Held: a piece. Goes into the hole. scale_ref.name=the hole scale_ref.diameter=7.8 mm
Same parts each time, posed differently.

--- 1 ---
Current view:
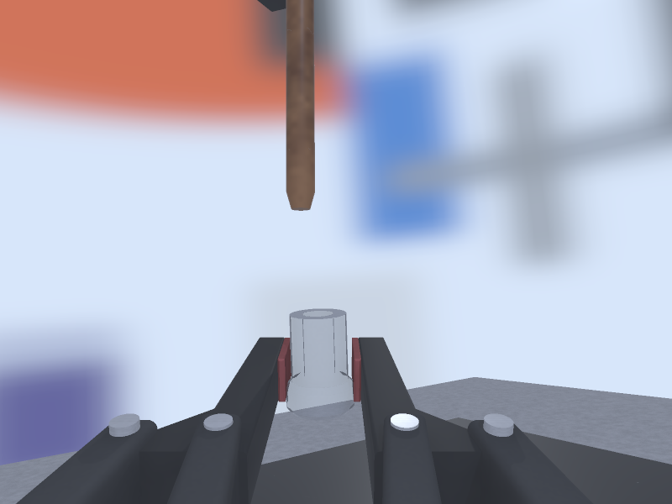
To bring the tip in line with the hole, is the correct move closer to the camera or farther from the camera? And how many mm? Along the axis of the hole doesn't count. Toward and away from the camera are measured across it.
4.3 mm closer
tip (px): (300, 209)
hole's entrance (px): (317, 313)

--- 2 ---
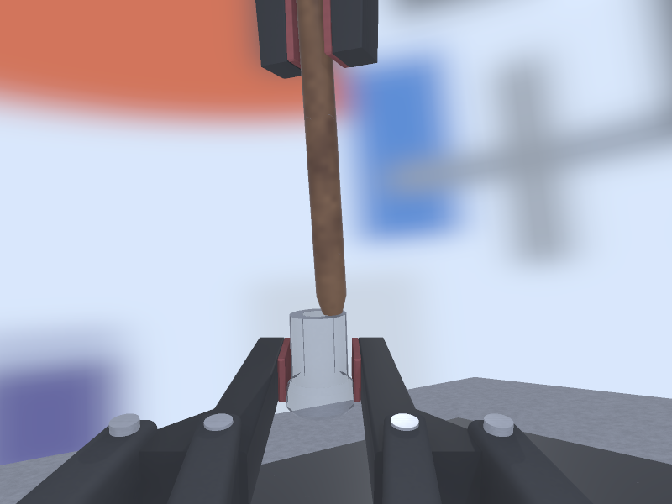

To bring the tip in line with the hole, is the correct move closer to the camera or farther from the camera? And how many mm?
3.0 mm farther
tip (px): (332, 312)
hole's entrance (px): (317, 313)

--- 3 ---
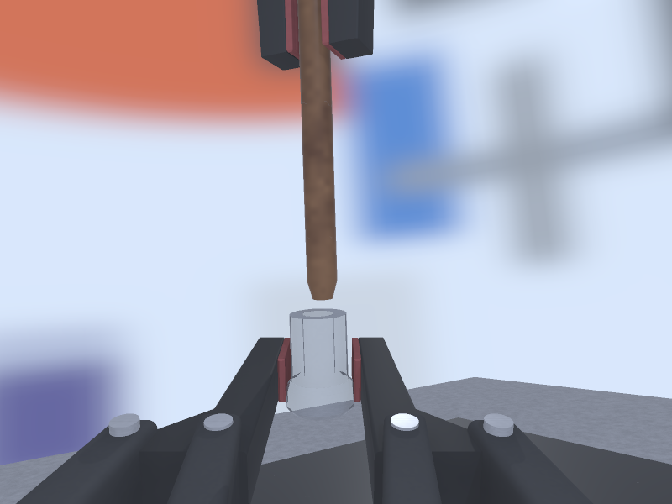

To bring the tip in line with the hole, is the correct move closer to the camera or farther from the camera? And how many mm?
3.3 mm farther
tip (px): (322, 298)
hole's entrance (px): (317, 313)

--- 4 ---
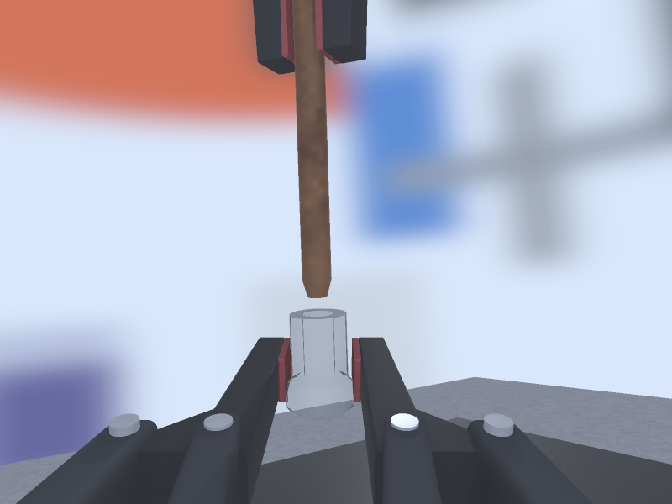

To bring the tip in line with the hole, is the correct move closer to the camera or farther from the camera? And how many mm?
0.0 mm
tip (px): (317, 296)
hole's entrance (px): (317, 313)

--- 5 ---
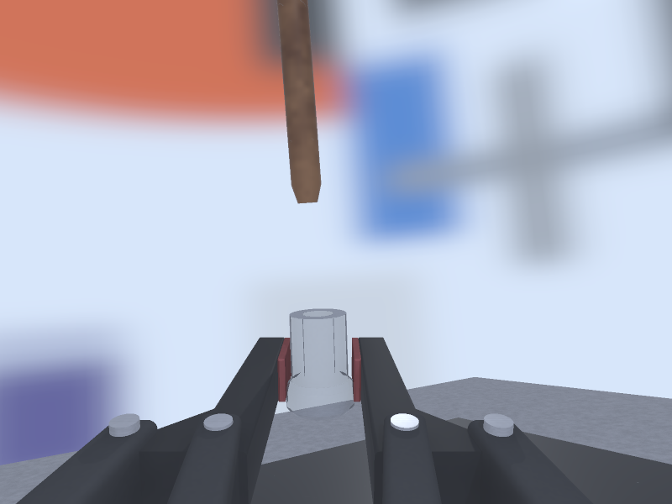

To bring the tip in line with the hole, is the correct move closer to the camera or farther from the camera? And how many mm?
0.0 mm
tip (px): (307, 202)
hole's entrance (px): (317, 313)

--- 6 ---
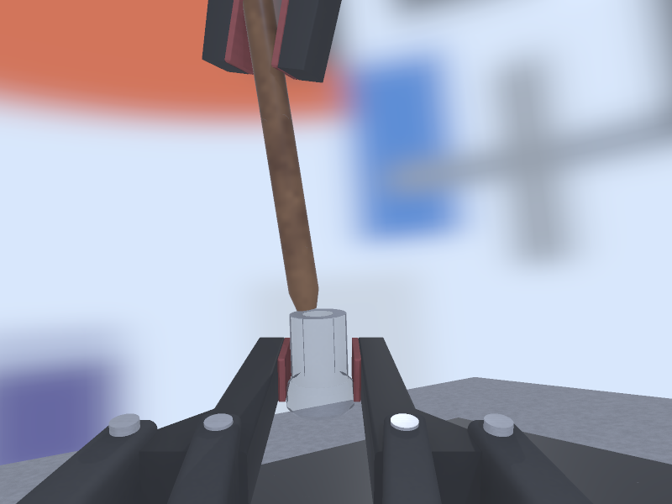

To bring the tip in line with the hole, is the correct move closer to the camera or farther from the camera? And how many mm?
3.0 mm farther
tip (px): (306, 309)
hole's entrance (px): (317, 313)

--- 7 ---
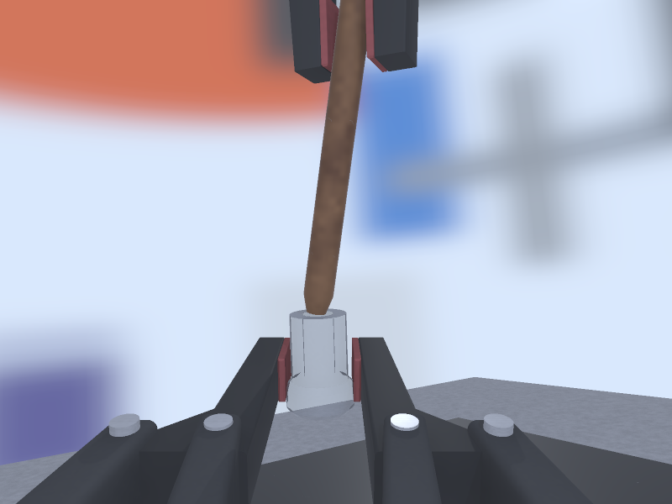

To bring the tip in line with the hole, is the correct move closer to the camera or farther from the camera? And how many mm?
1.2 mm farther
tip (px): (316, 312)
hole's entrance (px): (317, 313)
